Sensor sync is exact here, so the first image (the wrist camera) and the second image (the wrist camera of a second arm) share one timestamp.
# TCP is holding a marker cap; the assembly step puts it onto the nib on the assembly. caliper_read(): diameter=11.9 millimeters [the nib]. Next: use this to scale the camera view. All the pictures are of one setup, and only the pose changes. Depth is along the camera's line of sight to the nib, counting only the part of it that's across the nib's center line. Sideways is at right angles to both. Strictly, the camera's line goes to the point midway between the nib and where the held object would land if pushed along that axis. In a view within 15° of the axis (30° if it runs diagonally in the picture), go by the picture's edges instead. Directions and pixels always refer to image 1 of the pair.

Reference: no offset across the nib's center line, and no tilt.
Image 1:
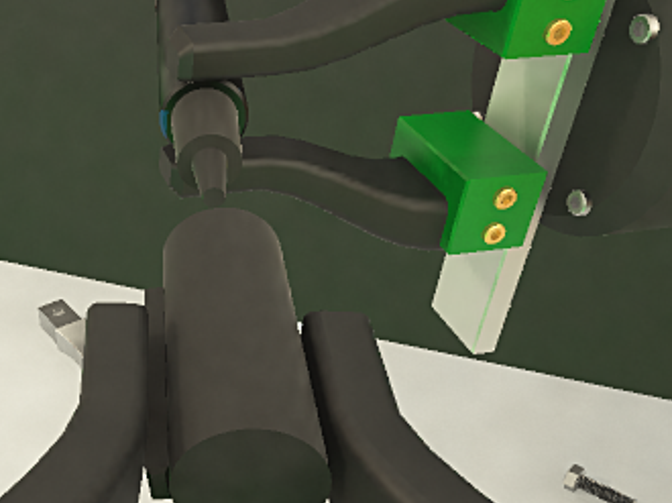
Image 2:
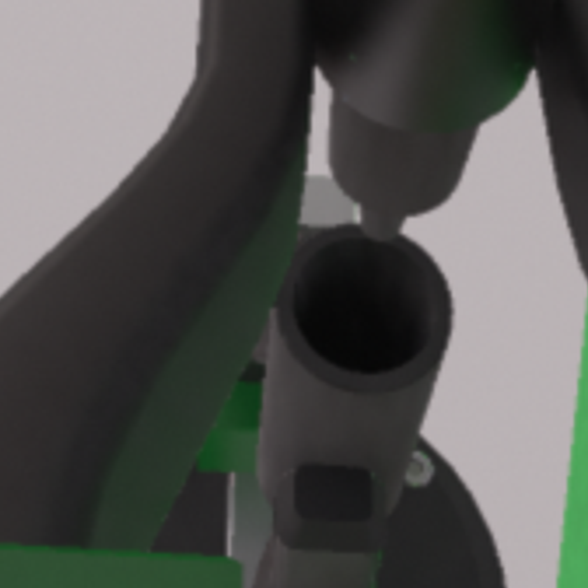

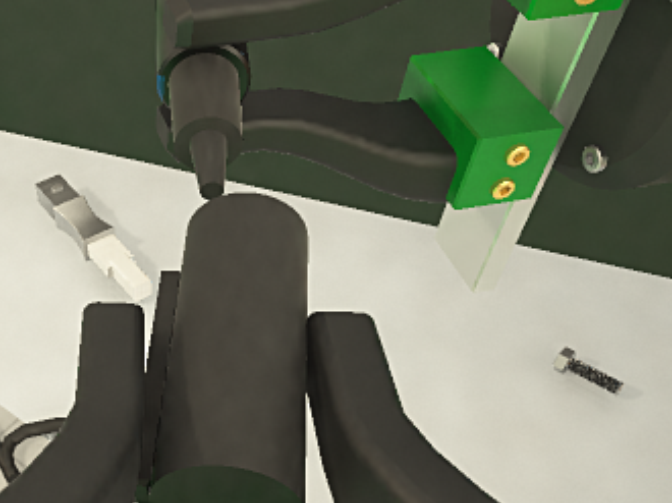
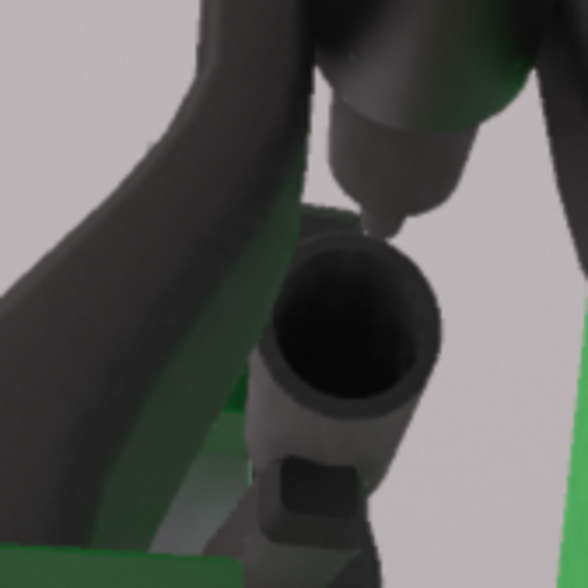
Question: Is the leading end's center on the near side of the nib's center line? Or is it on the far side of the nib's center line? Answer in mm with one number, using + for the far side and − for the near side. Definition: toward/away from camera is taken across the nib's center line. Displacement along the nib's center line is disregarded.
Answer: -1
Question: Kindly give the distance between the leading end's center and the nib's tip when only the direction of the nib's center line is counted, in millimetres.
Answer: 11

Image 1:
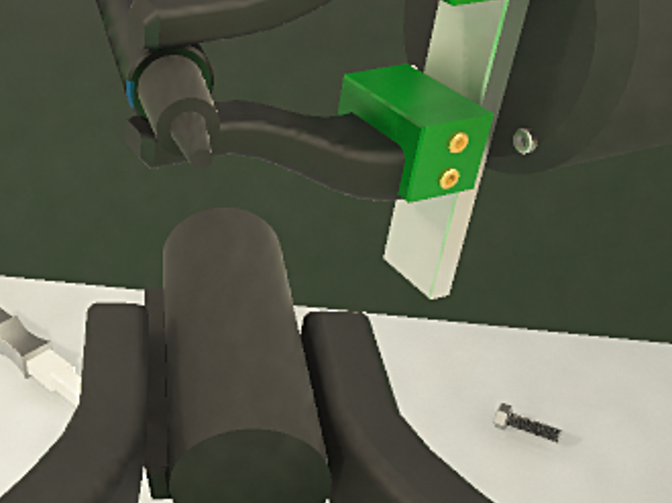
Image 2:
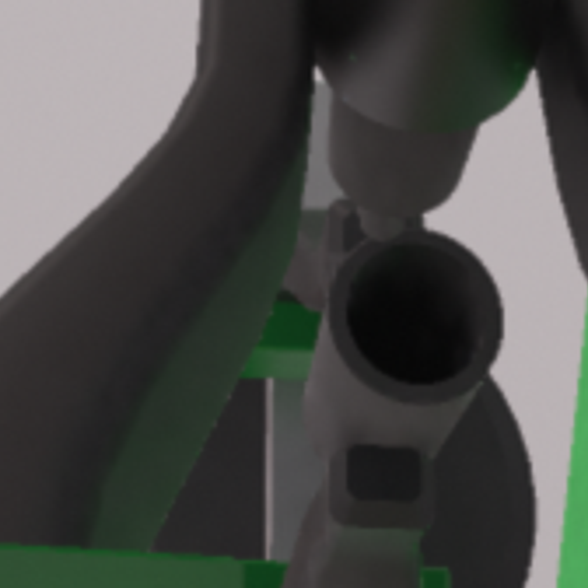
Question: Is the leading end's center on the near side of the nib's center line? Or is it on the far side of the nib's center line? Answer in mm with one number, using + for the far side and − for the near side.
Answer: 4
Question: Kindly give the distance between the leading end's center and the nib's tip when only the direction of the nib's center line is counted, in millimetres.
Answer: 19

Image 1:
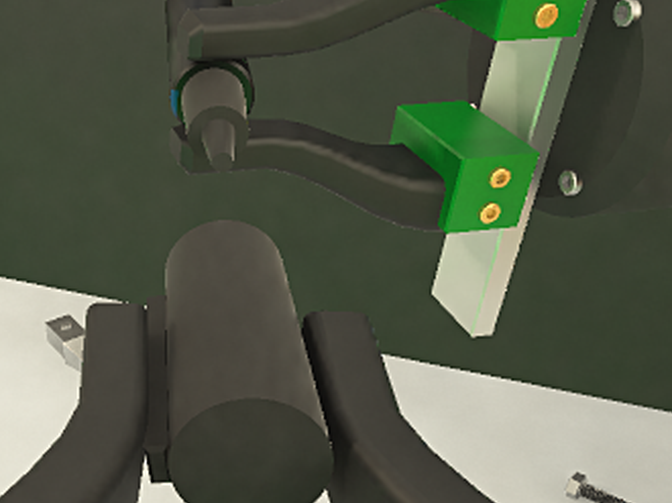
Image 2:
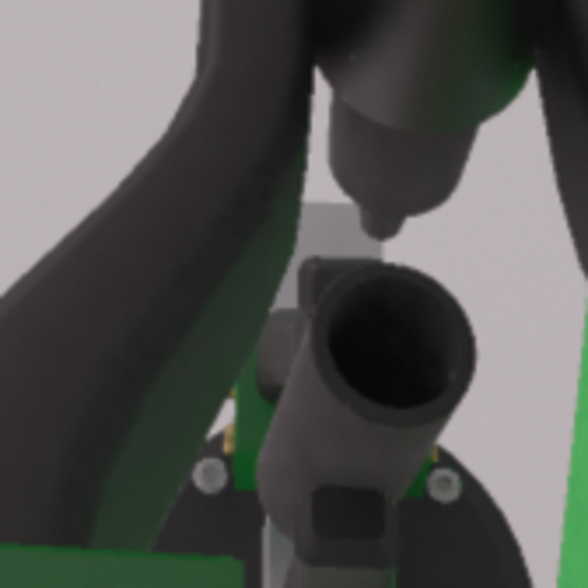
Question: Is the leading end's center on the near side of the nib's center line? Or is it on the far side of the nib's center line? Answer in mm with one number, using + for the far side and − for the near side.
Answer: 4
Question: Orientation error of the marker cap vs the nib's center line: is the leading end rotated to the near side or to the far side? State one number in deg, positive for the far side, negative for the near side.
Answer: 5
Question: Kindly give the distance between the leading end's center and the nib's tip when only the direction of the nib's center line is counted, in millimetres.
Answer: 28
